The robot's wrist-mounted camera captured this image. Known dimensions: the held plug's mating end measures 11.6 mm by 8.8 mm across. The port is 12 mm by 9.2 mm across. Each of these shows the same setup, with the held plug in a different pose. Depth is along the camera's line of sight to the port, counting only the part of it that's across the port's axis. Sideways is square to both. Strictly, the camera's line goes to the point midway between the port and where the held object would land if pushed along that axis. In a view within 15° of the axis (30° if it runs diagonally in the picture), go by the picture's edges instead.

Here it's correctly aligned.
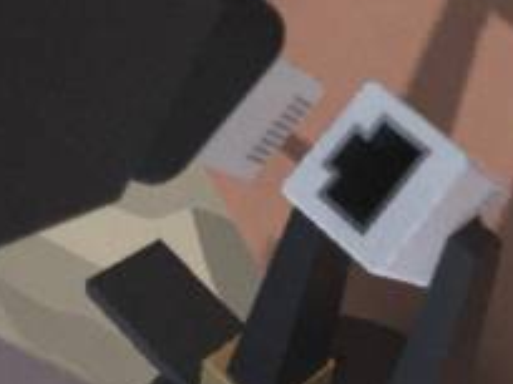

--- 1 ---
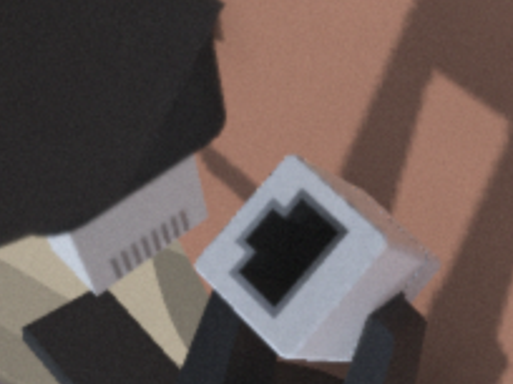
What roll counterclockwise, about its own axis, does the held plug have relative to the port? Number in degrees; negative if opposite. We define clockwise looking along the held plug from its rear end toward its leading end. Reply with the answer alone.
1
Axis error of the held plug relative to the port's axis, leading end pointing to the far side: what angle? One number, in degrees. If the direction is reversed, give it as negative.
13
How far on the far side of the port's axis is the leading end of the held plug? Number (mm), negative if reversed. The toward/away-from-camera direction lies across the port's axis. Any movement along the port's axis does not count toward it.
0.3

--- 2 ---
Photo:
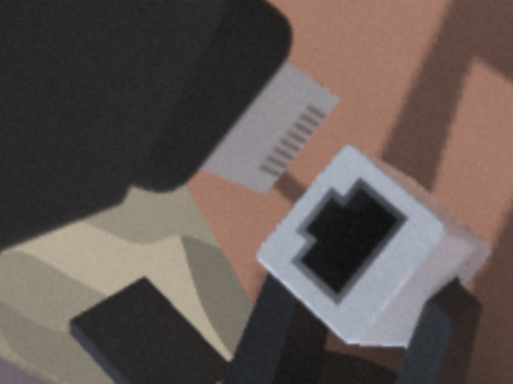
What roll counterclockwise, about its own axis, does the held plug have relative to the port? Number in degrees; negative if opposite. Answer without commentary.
1
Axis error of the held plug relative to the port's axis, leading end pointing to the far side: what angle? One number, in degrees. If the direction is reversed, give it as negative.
-3
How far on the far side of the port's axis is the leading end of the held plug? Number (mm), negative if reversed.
-1.4

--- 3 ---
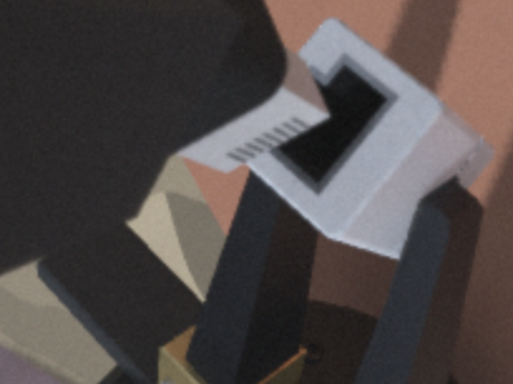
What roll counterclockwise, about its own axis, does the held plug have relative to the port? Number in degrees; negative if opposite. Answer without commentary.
-24
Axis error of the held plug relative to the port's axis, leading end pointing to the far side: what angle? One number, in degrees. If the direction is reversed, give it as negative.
0
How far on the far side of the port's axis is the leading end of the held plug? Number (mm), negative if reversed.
0.5

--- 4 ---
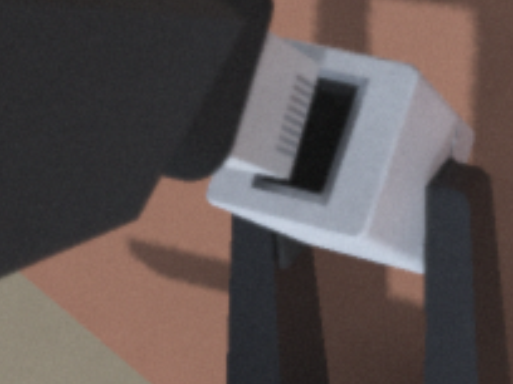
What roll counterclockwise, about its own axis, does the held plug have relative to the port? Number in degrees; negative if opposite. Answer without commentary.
2
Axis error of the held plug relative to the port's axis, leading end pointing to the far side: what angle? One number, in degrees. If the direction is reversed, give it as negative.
0
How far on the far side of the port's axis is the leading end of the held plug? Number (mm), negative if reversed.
1.5

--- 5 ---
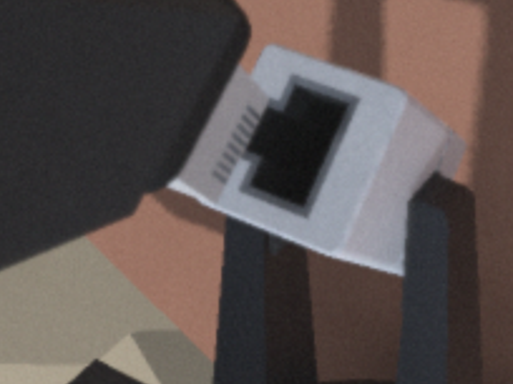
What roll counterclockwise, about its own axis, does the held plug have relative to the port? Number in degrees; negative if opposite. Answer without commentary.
2
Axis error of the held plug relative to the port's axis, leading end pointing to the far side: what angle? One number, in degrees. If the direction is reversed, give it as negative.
6
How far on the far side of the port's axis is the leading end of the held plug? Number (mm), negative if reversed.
3.8
